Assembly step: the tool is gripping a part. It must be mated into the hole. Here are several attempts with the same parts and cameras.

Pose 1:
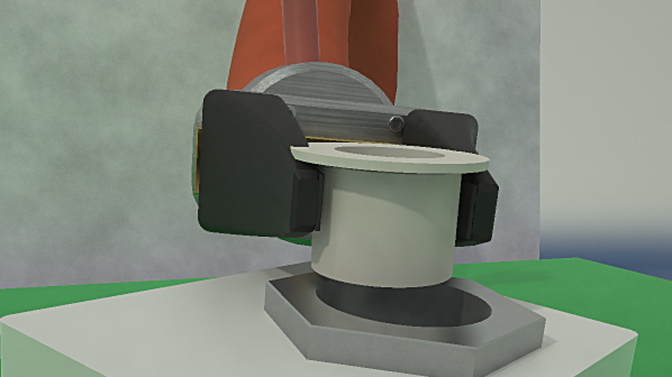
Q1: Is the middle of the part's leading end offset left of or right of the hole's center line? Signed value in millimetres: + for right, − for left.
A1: -5.8
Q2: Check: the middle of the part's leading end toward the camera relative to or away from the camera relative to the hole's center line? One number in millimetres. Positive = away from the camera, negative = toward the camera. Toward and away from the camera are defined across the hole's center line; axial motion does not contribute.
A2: 15.0
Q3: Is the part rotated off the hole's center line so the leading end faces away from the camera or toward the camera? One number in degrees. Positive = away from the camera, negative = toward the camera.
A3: 1
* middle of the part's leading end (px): (381, 268)
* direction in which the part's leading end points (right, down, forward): [-0.06, 0.97, 0.25]

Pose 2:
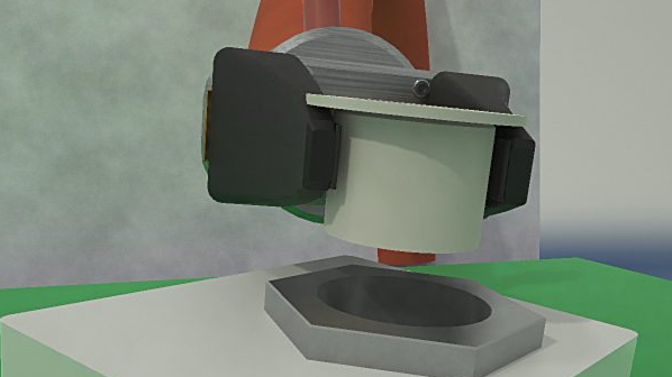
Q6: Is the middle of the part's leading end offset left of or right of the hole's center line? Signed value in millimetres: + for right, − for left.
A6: -2.1
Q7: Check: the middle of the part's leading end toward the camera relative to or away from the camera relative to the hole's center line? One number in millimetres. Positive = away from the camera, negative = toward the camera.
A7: 0.6
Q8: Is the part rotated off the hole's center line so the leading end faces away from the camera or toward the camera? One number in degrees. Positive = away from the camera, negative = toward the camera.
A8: 0
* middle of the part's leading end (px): (401, 235)
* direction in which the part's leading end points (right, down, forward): [-0.10, 0.97, 0.24]

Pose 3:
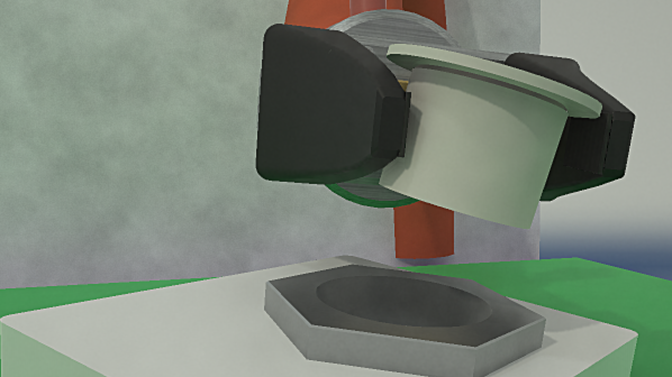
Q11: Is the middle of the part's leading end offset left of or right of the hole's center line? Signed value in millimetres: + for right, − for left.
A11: 8.4
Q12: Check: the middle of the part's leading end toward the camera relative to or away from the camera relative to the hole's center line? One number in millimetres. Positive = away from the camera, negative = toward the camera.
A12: 2.5
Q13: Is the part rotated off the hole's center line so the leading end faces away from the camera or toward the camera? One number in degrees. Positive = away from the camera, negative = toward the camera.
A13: -4
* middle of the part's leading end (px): (453, 205)
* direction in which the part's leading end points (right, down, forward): [-0.28, 0.94, 0.18]

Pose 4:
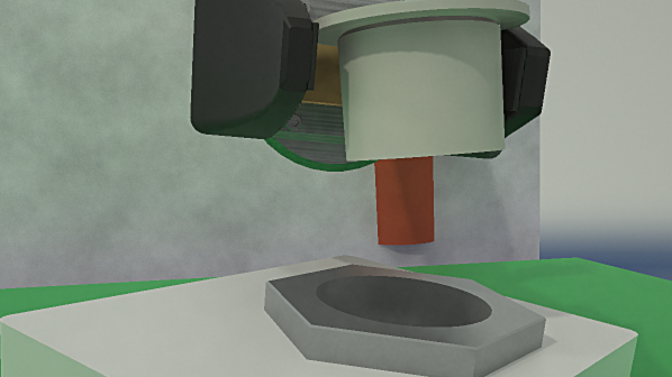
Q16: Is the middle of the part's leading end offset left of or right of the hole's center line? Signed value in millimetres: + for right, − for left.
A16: 1.0
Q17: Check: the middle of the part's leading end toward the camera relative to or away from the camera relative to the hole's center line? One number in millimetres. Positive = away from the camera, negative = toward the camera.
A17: 3.4
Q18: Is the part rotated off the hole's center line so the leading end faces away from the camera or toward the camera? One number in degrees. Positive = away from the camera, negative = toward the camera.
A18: -3
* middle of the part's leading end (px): (425, 155)
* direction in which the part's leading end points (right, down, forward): [0.07, 0.98, 0.17]
